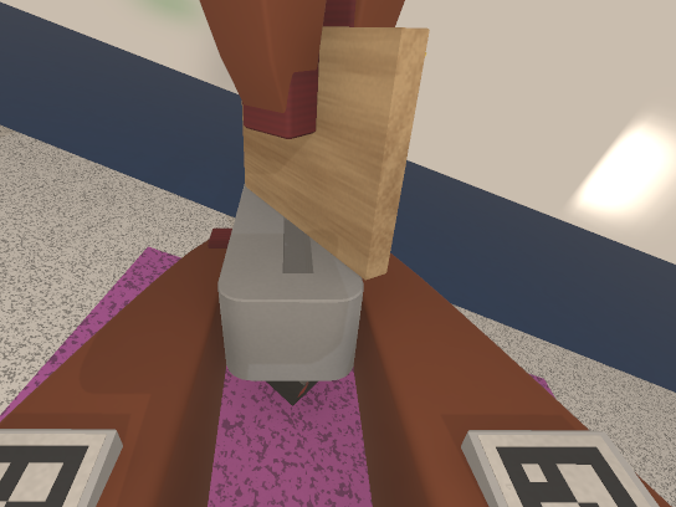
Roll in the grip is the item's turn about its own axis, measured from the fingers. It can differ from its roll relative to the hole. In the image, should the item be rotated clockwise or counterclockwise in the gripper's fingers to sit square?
counterclockwise
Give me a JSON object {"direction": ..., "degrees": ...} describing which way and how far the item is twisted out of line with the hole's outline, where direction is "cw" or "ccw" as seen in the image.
{"direction": "ccw", "degrees": 29}
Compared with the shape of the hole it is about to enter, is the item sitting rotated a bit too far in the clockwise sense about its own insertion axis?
No
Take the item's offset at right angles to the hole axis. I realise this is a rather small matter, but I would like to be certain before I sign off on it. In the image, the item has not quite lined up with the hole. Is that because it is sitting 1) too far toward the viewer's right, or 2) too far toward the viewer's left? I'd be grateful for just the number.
1
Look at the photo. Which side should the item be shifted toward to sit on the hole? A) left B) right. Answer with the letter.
A
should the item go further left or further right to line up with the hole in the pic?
further left
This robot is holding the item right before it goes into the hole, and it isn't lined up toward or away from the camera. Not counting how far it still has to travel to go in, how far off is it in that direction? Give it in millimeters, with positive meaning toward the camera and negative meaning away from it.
+7.1 mm
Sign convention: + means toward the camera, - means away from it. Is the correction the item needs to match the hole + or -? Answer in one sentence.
The correction is -.
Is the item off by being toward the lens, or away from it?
Toward the lens, 7.1 mm.
